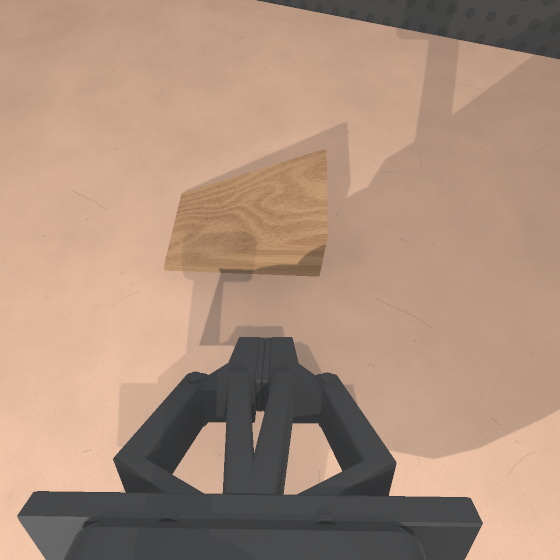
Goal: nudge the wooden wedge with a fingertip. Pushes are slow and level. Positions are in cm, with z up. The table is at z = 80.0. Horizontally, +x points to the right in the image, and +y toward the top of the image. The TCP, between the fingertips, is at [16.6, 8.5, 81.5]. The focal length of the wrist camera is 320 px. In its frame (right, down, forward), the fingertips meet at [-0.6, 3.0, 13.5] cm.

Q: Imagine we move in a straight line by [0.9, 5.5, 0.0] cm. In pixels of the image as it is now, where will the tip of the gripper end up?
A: [286, 241]

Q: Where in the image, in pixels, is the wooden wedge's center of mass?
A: [265, 220]

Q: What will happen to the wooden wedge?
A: It slides, and turns counterclockwise by about 5° (seen from above).

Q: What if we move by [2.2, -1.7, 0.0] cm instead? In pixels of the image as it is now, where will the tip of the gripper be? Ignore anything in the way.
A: [321, 394]

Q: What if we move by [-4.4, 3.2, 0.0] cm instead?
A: [173, 283]

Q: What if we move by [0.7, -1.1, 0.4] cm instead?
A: [283, 376]

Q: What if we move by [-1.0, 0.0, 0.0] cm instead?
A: [243, 351]

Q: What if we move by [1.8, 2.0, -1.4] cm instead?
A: [304, 316]
